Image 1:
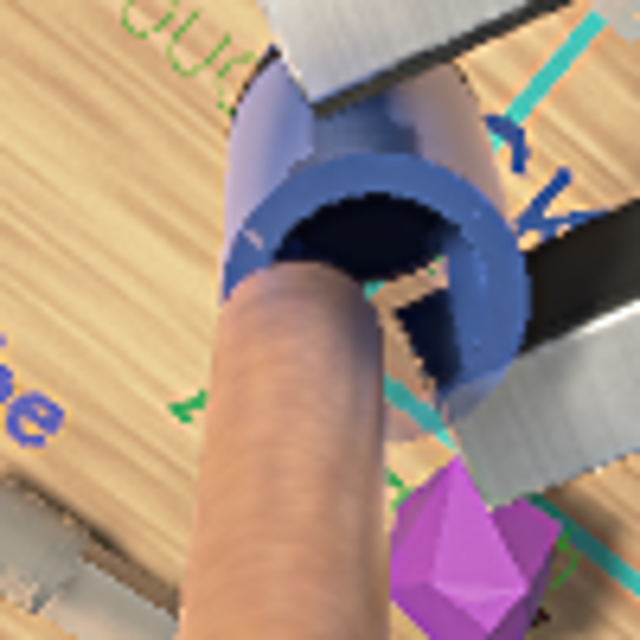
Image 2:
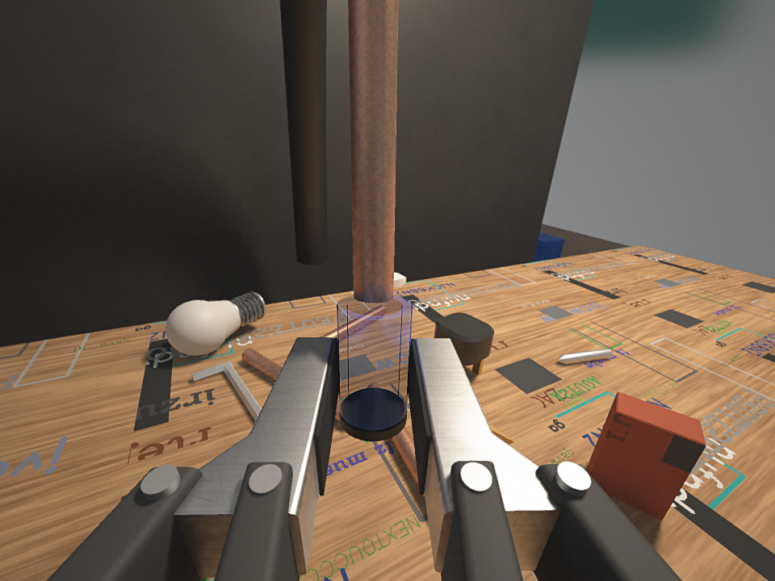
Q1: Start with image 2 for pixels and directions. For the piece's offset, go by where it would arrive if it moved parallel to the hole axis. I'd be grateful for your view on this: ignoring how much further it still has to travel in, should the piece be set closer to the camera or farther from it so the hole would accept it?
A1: closer
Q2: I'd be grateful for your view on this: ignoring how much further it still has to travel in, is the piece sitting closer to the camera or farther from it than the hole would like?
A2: farther
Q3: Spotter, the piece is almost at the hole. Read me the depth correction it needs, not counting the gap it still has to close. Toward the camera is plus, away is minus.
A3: +5.3 mm
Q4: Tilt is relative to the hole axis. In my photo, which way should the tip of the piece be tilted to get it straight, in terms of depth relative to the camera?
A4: Away from the camera
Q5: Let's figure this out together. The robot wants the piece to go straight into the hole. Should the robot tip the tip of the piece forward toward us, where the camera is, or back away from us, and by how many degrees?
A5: Back away from us, 2 degrees.
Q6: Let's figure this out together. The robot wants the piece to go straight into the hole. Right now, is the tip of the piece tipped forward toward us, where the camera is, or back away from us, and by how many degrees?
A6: Forward toward us, 2 degrees.
